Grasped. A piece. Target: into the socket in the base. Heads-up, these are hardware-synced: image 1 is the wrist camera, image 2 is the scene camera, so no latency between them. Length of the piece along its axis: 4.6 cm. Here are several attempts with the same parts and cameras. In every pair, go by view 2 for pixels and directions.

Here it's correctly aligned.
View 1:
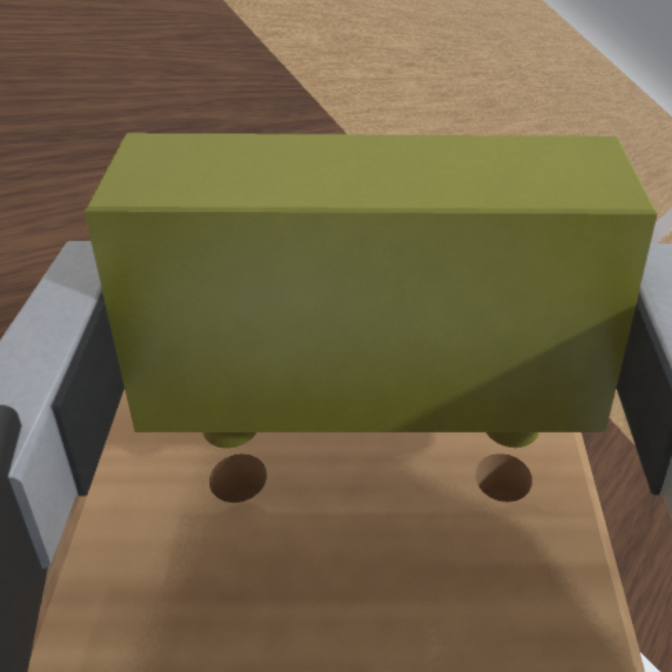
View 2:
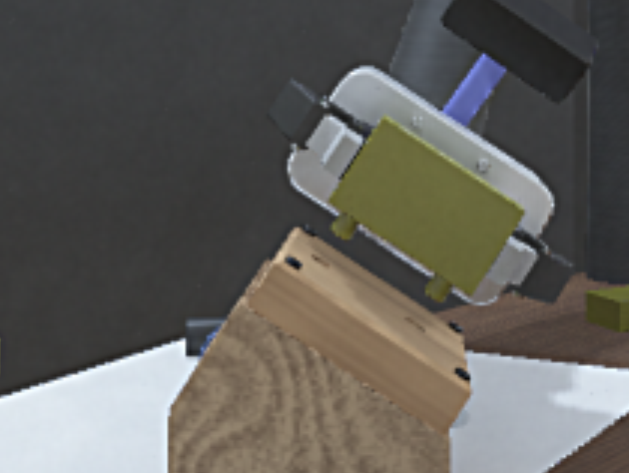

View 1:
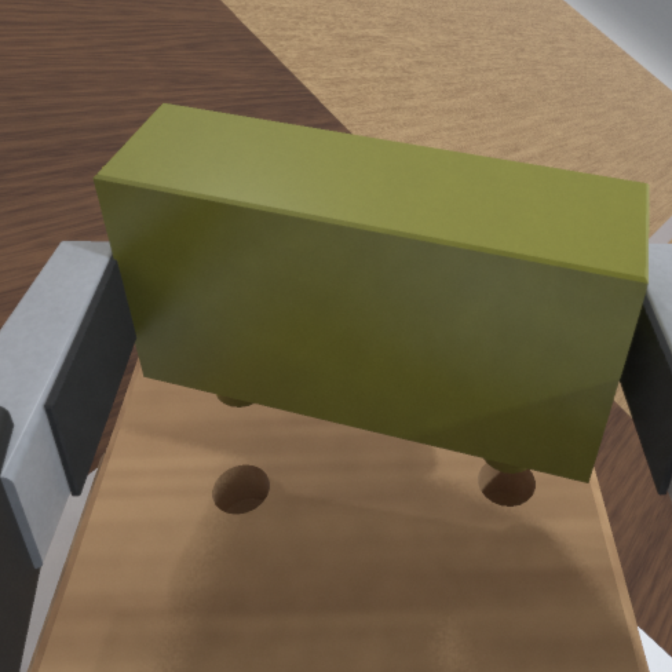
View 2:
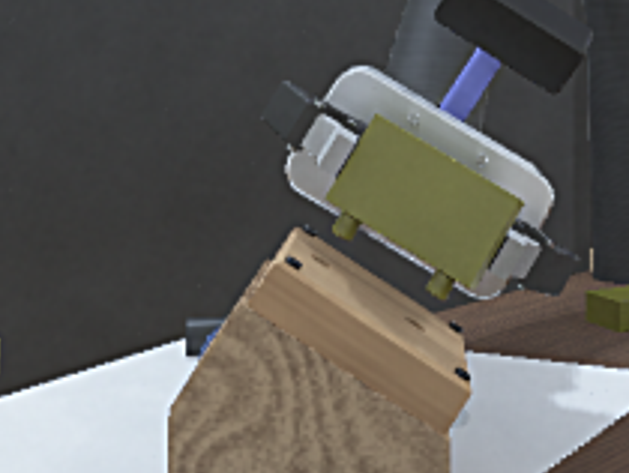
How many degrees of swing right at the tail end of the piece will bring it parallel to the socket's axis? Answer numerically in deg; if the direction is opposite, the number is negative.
3

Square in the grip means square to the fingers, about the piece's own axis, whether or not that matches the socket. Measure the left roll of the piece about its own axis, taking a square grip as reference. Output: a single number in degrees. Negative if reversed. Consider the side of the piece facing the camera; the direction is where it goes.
16

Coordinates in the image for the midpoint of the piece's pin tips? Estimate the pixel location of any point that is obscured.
[387, 265]

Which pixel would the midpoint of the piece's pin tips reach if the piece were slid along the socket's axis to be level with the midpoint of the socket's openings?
[368, 294]

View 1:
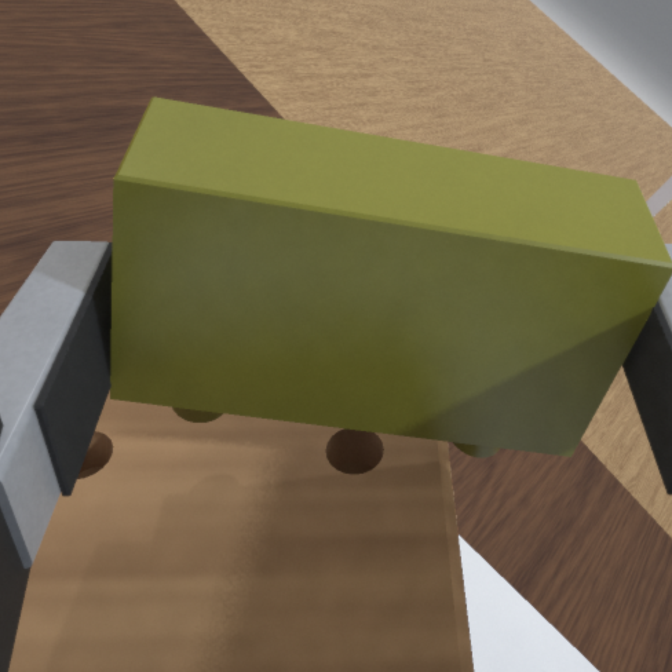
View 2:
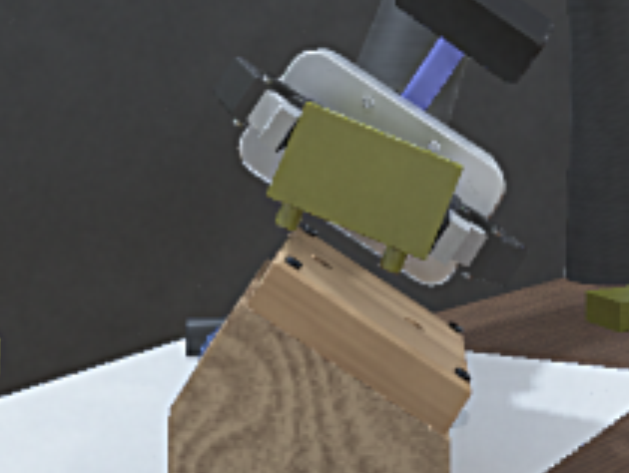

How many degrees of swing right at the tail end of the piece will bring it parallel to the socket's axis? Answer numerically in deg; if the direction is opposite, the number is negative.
11

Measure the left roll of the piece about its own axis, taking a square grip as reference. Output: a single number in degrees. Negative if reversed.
0

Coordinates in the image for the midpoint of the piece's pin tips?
[337, 248]

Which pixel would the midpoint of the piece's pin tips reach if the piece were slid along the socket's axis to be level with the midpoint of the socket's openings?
[326, 265]
